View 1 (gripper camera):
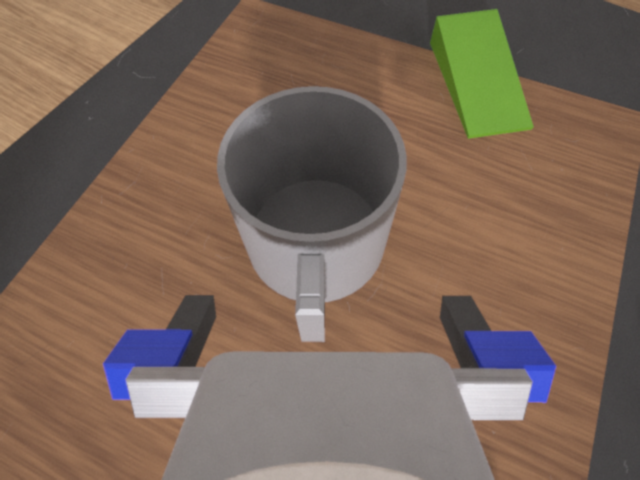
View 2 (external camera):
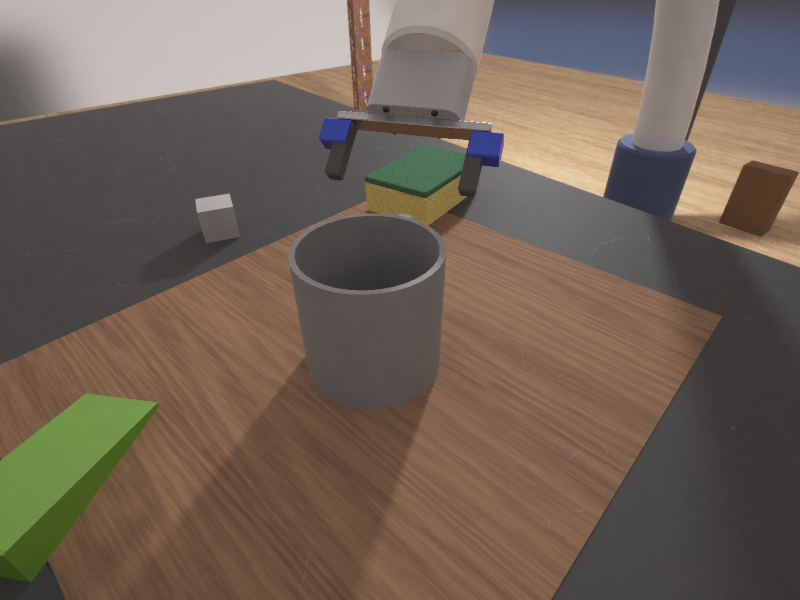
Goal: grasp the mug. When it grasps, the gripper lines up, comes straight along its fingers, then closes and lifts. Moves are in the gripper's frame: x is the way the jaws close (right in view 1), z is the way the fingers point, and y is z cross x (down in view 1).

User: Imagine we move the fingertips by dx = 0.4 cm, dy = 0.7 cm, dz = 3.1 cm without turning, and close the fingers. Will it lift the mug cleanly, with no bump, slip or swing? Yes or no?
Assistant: Yes

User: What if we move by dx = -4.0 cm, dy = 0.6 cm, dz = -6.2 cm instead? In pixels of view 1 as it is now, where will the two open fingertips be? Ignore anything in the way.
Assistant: [2, 456] and [335, 459]

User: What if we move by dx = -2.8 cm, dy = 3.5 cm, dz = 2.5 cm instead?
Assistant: [177, 338] and [358, 339]

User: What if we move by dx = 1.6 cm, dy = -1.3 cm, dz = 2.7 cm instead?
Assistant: [266, 243] and [467, 243]

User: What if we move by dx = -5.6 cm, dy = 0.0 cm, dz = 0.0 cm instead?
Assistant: [68, 303] and [289, 304]

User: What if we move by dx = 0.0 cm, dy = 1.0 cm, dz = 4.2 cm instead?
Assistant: [239, 274] and [416, 275]

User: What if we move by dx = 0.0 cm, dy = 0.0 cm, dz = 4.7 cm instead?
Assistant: [239, 251] and [415, 251]
